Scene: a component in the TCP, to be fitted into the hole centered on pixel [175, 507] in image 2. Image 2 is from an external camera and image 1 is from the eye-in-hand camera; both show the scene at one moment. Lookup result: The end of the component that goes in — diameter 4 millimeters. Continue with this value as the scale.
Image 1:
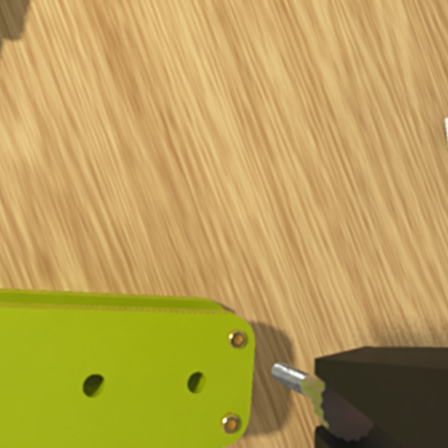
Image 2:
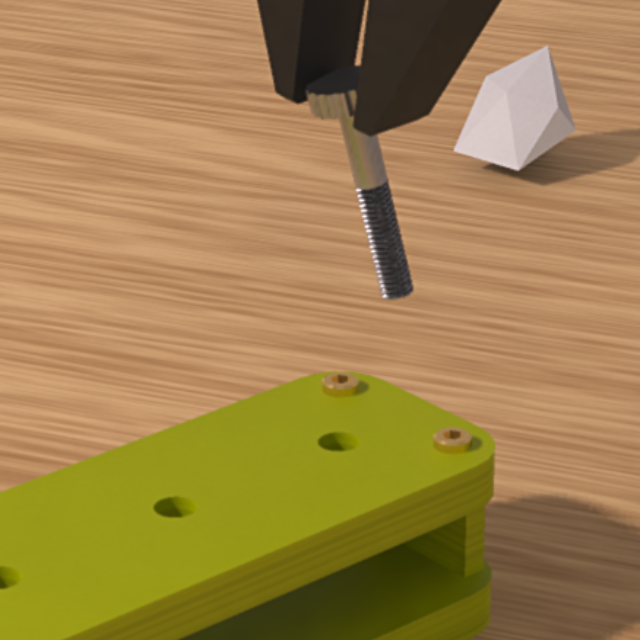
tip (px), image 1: (279, 371)
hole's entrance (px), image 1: (94, 385)
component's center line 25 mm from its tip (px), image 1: (342, 401)
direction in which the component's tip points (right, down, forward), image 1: [-0.19, 0.32, 0.93]
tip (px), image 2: (398, 293)
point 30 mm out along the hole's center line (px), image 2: (167, 256)
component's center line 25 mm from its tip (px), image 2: (350, 93)
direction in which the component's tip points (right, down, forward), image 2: [0.25, 0.88, 0.40]
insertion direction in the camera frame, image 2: [0.03, 0.88, 0.47]
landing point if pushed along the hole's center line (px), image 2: (397, 385)
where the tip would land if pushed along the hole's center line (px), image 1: (255, 353)
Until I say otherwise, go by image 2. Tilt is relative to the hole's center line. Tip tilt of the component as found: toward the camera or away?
As found, the tip is tilted 3° toward the camera.
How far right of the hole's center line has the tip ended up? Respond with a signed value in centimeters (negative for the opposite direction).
2.5
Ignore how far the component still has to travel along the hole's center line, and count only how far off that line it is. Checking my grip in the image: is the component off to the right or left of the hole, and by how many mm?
Right, 25 mm
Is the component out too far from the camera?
Yes
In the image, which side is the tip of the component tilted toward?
Right
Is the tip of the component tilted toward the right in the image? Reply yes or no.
yes
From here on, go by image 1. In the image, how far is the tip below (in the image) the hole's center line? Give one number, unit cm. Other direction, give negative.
-0.2
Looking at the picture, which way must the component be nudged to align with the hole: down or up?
Down
